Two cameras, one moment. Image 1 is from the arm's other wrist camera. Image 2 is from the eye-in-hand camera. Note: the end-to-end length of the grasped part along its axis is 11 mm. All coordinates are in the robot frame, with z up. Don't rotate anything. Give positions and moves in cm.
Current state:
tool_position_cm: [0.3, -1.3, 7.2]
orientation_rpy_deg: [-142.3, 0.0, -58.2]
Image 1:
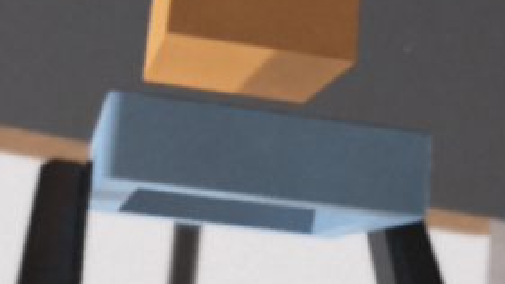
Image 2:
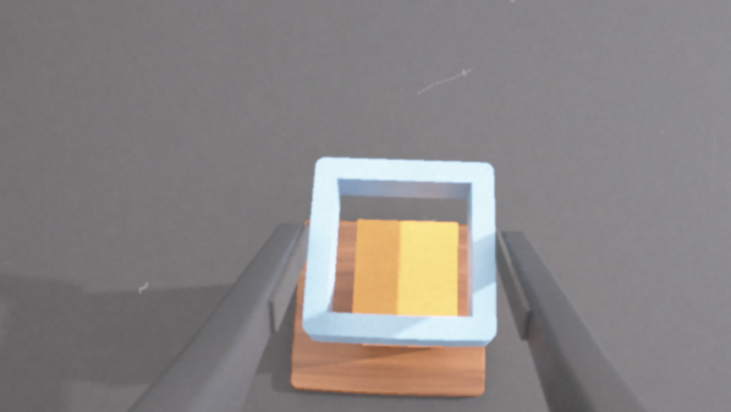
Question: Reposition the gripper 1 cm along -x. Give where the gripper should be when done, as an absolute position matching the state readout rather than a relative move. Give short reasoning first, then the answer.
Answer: Now at [0.3, -1.3, 7.2]
Move by [-1.0, 0.0, 0.0]
x: 0.3 - 1.0 = -0.7
y: -1.3 + 0.0 = -1.3
z: 7.2 + 0.0 = 7.2
Answer: [-0.7, -1.3, 7.2]
